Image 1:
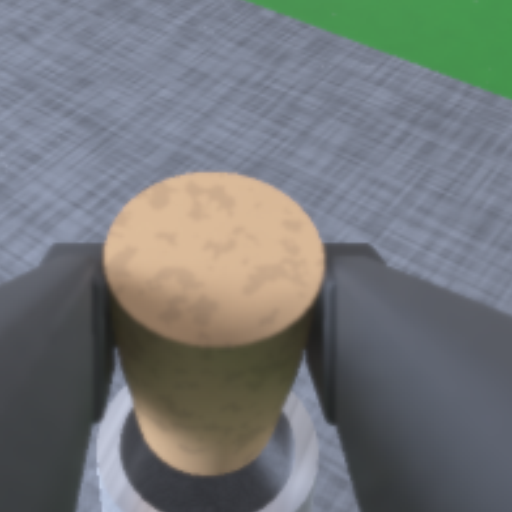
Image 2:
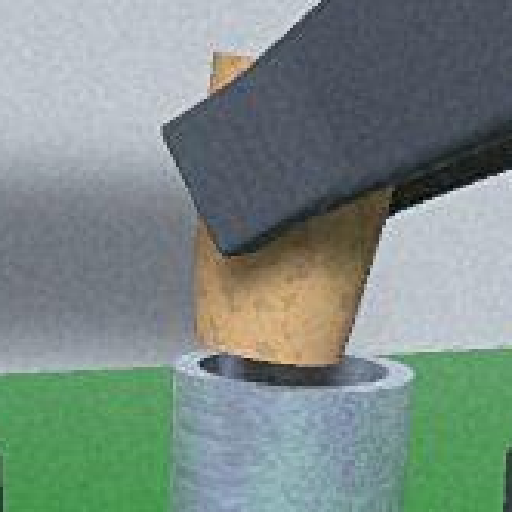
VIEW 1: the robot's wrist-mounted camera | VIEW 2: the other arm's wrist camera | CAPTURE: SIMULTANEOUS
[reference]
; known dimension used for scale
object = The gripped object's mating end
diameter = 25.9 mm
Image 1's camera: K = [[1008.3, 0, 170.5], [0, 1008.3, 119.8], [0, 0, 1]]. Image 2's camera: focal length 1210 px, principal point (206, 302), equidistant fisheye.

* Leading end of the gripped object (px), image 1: (206, 410)
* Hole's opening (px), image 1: (207, 443)
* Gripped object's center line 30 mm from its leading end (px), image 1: (212, 293)
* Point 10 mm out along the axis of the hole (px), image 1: (207, 402)
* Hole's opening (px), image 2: (294, 366)
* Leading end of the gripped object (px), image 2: (269, 344)
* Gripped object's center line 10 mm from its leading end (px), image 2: (280, 274)
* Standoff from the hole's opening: 3 mm
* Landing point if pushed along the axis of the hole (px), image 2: (268, 363)
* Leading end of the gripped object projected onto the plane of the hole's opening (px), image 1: (206, 421)
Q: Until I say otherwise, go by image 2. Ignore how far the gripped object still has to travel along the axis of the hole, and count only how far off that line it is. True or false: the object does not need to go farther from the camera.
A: True
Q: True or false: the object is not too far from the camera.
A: False
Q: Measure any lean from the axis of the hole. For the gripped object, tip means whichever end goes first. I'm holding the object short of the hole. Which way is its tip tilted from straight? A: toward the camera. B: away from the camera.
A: B
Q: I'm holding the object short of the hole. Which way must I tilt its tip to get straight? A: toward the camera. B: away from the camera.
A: A
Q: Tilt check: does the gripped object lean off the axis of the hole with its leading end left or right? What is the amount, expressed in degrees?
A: Left, 7°
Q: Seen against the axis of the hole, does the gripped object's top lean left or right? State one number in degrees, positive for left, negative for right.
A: -7
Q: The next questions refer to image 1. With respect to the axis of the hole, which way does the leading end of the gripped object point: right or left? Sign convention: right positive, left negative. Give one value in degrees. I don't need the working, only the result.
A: -1
